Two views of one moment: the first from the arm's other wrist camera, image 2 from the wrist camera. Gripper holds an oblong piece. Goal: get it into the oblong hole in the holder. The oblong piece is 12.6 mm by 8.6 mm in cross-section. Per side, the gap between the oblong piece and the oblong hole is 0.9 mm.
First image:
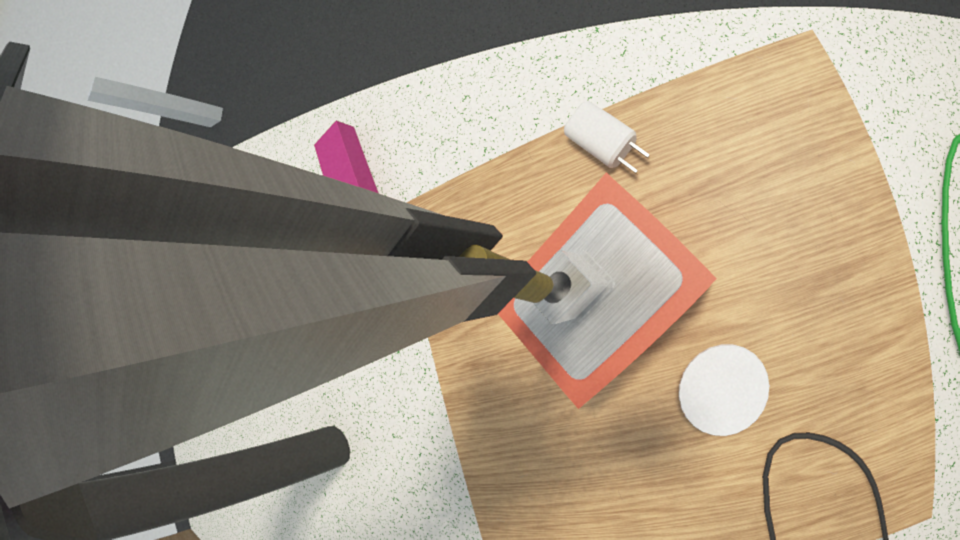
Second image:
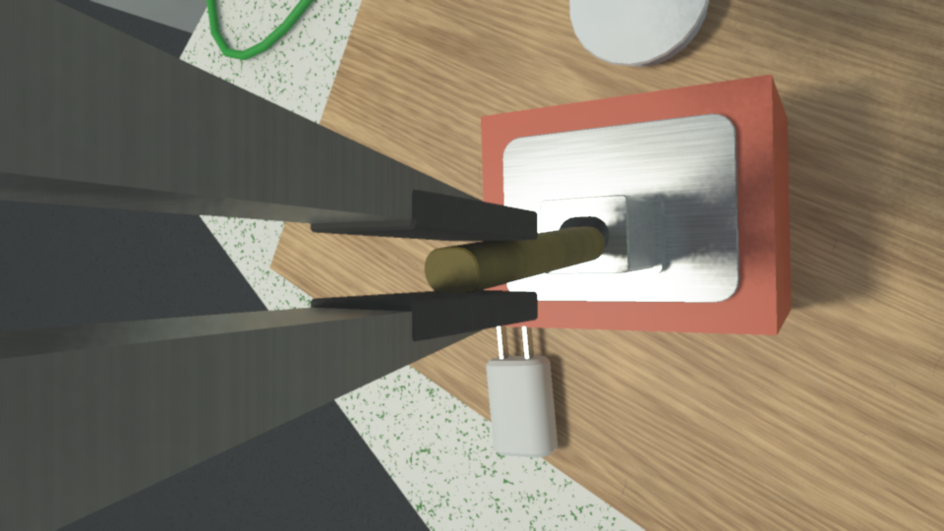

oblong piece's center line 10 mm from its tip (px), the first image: (529, 285)
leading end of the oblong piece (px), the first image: (539, 288)
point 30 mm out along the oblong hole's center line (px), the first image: (525, 288)
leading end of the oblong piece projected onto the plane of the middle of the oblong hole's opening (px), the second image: (593, 243)
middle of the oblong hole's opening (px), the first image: (556, 287)
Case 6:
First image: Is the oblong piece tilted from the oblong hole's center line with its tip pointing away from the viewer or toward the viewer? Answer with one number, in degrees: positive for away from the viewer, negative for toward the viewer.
+1.7
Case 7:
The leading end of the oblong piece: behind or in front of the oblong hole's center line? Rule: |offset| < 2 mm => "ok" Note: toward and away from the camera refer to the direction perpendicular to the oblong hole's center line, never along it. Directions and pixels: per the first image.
behind
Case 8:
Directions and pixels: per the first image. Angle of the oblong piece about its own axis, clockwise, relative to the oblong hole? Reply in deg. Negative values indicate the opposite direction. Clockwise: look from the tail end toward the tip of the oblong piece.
+0.9
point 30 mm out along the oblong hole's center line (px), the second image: (537, 235)
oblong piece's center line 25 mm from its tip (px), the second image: (532, 254)
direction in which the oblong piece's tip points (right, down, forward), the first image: [0.49, 0.16, 0.86]
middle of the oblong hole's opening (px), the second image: (582, 235)
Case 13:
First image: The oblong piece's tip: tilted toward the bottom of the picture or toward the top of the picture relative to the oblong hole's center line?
down
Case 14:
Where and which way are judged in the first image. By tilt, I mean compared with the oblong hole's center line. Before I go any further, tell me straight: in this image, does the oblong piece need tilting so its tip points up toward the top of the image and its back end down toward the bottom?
Yes
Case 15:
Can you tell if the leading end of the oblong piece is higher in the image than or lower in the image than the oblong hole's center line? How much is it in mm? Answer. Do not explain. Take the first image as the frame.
0.2 mm lower
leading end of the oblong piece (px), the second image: (582, 244)
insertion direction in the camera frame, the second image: [0.48, -0.04, 0.87]
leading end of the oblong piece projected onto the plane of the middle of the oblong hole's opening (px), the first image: (547, 288)
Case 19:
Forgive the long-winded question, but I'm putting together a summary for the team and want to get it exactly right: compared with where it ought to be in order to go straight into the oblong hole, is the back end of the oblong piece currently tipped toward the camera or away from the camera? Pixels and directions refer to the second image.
Away
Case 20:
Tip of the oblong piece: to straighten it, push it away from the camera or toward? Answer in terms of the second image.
Away
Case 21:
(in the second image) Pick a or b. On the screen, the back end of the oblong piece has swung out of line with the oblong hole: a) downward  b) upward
a
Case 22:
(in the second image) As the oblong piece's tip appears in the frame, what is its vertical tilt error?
Tip tilted up
